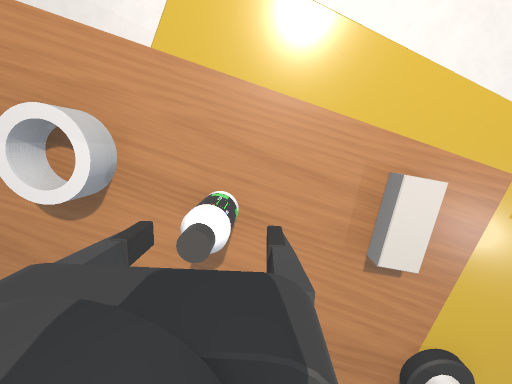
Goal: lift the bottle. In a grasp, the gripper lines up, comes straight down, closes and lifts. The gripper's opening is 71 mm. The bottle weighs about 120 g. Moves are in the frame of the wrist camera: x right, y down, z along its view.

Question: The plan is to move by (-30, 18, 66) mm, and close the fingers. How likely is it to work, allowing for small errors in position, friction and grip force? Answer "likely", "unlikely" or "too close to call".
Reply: likely

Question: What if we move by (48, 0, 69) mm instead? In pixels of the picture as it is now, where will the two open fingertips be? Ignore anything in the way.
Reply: (238, 220) and (316, 223)

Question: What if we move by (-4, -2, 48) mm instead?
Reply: (173, 220) and (259, 223)

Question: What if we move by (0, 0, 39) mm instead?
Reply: (174, 225) and (264, 228)

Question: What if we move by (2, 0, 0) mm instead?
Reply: (156, 233) and (269, 237)

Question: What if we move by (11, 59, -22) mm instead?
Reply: (157, 349) and (288, 356)

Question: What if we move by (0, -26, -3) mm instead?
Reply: (151, 192) and (266, 196)

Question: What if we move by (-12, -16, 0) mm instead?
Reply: (134, 208) and (247, 212)

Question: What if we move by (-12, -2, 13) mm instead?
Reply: (144, 226) and (248, 230)
